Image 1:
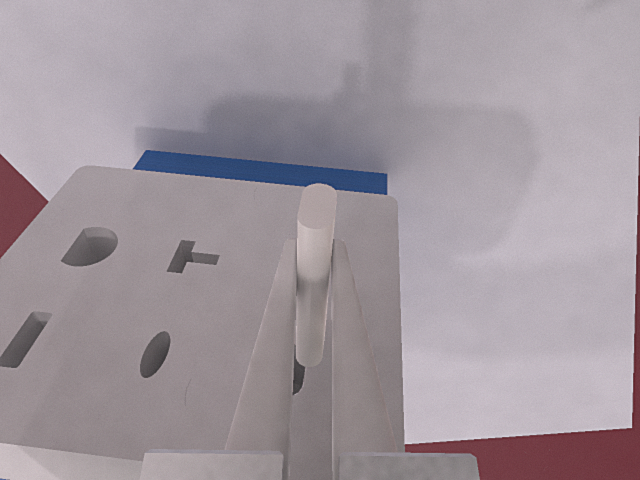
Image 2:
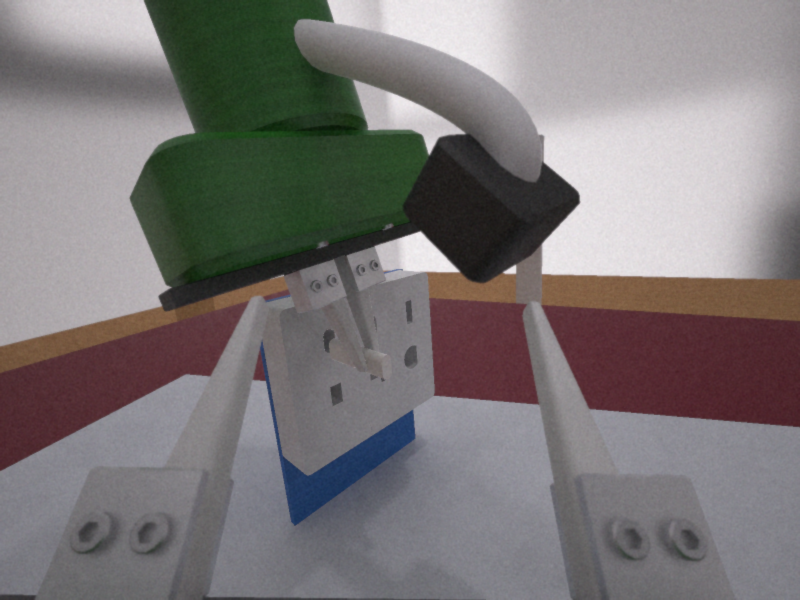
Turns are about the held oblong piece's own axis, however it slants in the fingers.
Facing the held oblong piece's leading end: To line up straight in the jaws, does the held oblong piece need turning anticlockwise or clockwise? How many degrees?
6 degrees clockwise
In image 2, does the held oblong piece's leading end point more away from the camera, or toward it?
Away
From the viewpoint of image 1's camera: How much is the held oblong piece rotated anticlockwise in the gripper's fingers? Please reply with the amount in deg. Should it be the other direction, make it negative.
-6
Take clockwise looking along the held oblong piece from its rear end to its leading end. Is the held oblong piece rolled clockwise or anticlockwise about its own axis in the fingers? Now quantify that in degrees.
6 degrees clockwise
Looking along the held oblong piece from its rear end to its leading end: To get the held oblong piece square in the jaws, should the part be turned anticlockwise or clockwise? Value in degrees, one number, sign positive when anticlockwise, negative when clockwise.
6
